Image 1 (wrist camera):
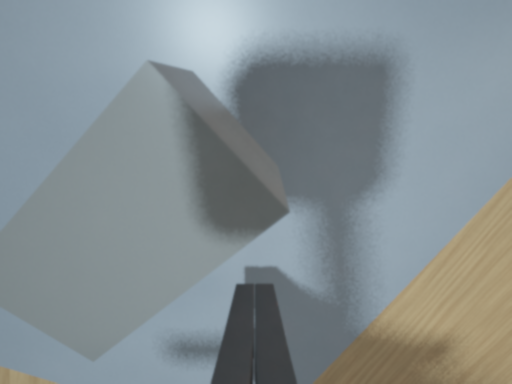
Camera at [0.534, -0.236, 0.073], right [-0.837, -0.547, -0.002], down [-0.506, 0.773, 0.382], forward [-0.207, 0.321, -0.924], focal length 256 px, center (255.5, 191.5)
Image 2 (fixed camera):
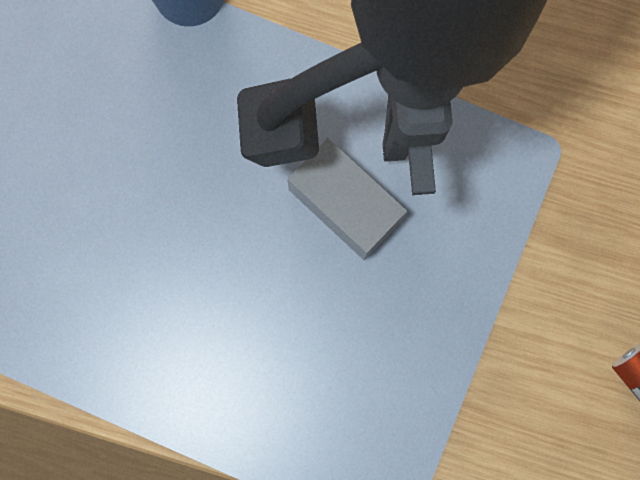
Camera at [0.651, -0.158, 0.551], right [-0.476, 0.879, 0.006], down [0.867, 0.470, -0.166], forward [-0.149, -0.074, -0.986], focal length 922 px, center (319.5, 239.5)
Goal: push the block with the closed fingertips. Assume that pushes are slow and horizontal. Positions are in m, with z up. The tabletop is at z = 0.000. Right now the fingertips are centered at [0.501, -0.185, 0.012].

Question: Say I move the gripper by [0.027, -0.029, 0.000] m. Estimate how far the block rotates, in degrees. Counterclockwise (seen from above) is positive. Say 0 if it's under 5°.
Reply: 28

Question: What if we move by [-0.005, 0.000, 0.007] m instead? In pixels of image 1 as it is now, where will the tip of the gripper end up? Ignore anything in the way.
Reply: [268, 325]

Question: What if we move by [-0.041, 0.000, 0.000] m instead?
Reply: [354, 349]

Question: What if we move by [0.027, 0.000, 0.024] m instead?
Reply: [141, 334]
